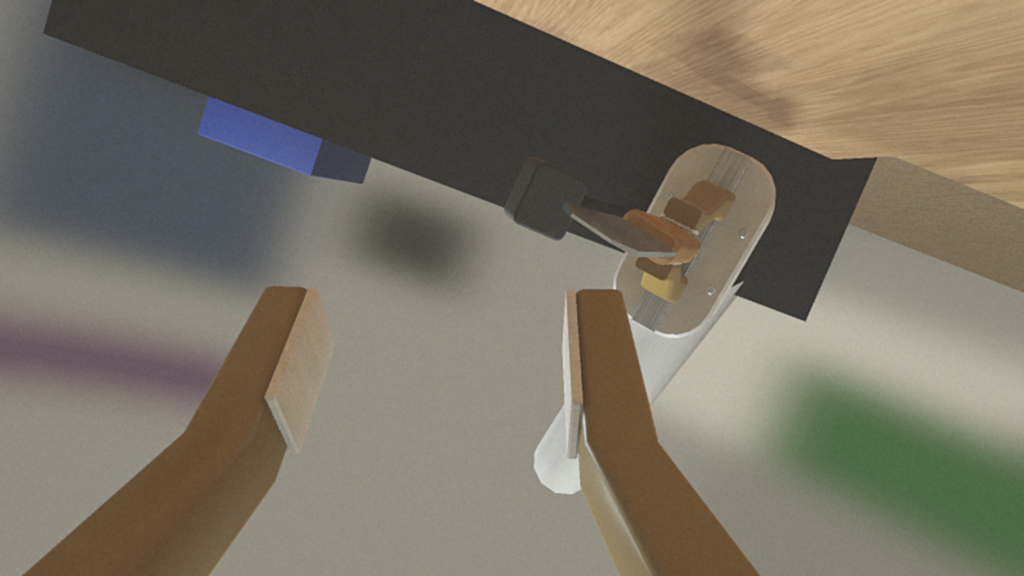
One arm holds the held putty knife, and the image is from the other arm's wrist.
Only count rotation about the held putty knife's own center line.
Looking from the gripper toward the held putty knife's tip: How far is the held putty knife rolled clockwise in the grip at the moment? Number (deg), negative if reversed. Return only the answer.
-6
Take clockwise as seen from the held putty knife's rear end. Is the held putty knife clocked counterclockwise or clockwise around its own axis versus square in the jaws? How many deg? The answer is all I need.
counterclockwise, 6 degrees
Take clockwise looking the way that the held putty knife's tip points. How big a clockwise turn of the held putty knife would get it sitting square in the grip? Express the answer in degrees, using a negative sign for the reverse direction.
6
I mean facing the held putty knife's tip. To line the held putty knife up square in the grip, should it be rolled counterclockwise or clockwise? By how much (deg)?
counterclockwise, 6 degrees
